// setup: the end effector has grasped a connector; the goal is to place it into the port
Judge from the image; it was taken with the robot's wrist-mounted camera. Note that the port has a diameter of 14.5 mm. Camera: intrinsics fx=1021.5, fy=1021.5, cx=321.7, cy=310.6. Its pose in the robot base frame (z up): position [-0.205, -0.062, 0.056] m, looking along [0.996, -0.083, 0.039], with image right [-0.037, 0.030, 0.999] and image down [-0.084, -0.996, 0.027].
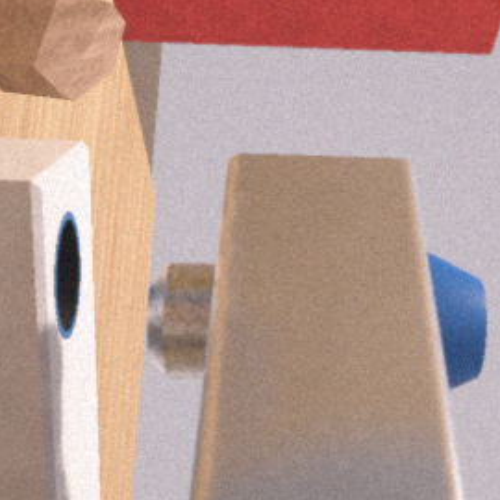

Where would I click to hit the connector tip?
(152, 319)
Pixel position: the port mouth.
(68, 275)
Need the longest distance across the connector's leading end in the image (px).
81
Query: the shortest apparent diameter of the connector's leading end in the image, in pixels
10
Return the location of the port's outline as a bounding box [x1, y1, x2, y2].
[55, 219, 79, 331]
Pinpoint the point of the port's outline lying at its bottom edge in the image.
(66, 331)
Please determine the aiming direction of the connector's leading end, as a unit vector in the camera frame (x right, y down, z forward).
[-1.00, -0.03, -0.04]
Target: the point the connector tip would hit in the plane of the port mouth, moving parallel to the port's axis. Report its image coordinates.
(56, 317)
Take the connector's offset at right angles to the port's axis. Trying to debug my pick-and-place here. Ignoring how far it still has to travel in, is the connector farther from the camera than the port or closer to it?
Closer
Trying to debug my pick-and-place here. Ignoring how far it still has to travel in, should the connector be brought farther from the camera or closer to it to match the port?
Farther
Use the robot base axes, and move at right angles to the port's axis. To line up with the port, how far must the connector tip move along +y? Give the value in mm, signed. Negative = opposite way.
4.8
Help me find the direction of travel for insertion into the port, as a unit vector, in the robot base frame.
[0.00, 0.00, -1.00]
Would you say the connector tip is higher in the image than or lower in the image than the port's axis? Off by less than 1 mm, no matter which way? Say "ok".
lower
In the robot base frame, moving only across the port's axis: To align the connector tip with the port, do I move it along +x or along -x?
+x
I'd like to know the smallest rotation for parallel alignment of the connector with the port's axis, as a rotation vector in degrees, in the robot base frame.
[0, 0, 0]
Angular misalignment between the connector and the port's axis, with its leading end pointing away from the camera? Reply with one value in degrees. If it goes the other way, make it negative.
0.0
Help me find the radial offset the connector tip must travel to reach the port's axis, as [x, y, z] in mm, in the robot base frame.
[6.6, 4.8, 0.0]
